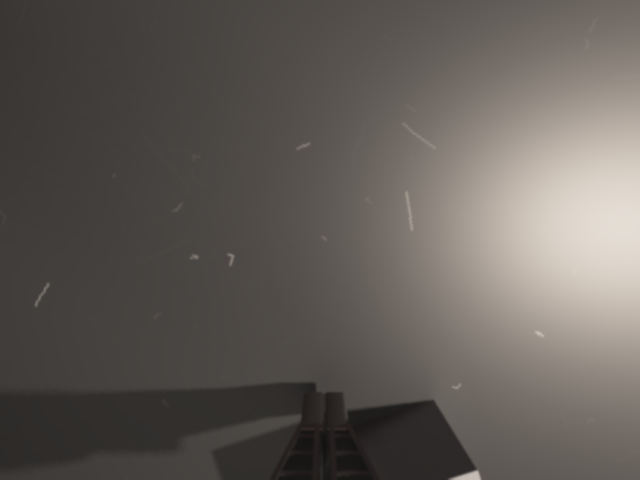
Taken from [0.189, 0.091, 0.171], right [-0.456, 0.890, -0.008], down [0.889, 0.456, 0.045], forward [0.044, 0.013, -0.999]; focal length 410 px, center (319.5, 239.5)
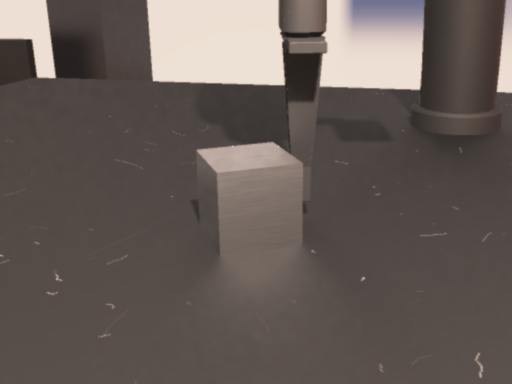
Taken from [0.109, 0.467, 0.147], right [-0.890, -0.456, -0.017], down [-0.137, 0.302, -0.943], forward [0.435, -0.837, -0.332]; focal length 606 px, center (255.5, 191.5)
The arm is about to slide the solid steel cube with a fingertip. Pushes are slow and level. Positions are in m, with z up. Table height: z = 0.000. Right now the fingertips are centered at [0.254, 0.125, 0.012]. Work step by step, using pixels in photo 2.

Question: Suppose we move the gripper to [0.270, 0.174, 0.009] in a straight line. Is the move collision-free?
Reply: Path of the gripper's tip: [300, 197] to [243, 224]
Height above the table: 0.012 m to 0.009 m
After 0.007 m, a finger hits the solid steel cube at [282, 148].
Answer: No.
